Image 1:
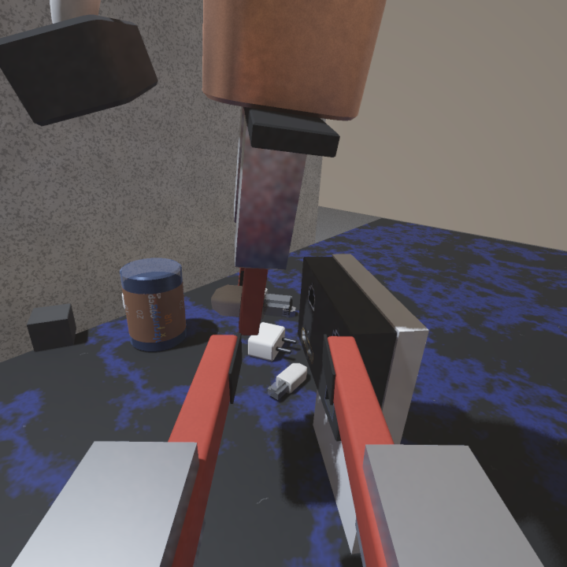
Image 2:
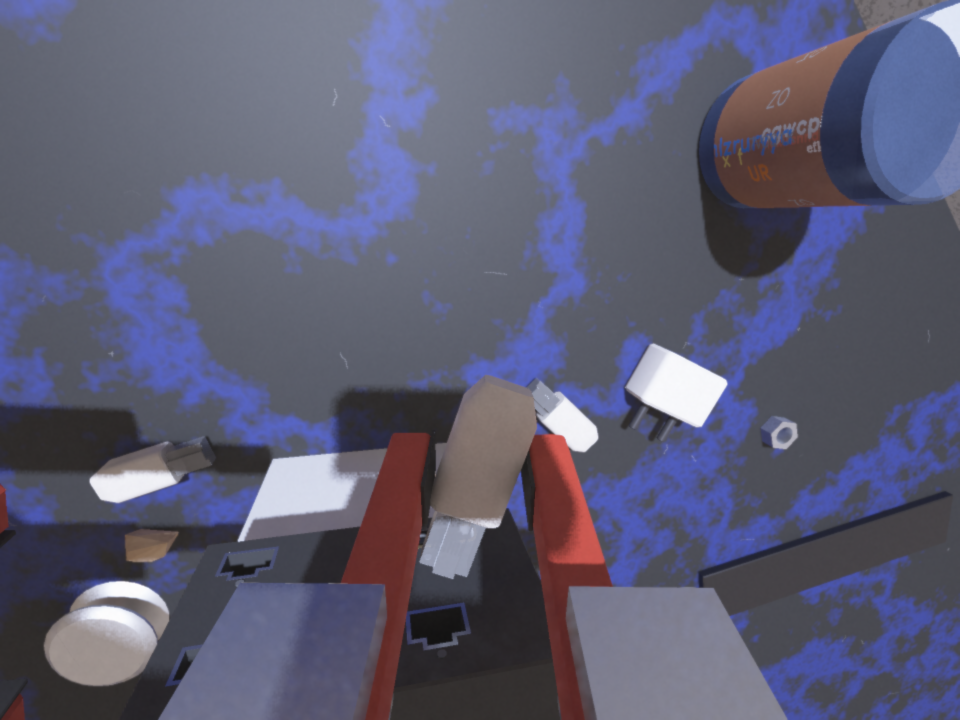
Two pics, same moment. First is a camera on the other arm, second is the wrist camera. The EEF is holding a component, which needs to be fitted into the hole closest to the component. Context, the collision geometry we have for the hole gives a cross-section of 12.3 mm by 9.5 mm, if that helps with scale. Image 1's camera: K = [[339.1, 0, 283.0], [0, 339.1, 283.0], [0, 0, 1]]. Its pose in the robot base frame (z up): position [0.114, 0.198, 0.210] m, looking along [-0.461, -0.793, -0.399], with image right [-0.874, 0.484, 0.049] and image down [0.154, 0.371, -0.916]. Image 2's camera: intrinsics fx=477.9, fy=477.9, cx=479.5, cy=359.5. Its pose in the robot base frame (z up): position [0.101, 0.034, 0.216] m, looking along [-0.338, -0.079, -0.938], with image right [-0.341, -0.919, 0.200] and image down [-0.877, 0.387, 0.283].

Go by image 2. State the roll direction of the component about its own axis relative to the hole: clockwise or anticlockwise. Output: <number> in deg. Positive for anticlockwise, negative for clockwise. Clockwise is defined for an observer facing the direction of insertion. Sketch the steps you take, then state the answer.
Across its tip, its midline runs from (420, 555) to (466, 569)
Matched to the hole, that would run from (420, 558) to (466, 565)
So it's rolled about 12° clockwise
Answer: -12

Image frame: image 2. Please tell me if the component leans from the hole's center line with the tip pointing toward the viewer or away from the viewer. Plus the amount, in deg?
4 degrees toward

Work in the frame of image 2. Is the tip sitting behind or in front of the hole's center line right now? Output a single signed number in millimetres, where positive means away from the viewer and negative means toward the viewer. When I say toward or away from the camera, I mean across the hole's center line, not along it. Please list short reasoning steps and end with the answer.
Image 2: tip at (443, 562), hole at (437, 622)
Image 1: tip at (290, 306), hole at (311, 298)
Let g be the gap along the axis, d the offset away from image 2's camera, and s the offset to the right in image 2
s ≈ 2.0 mm
In image 2 it looks 12.5 mm out along the axis: 0.7 g + 0.71 d - 0.01 s = 12.5
In image 1 it looks 12.0 mm out along the axis: 0.97 g + 0.13 d + 0.2 s = 12.0
Solving: g = 11.1 mm, d = 6.7 mm
Answer: 6.7
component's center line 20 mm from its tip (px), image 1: (256, 303)
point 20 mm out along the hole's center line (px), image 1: (276, 298)
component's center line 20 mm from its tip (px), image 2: (470, 488)
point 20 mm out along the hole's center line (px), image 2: (434, 549)
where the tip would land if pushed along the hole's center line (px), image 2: (444, 599)
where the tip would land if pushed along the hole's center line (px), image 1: (309, 306)
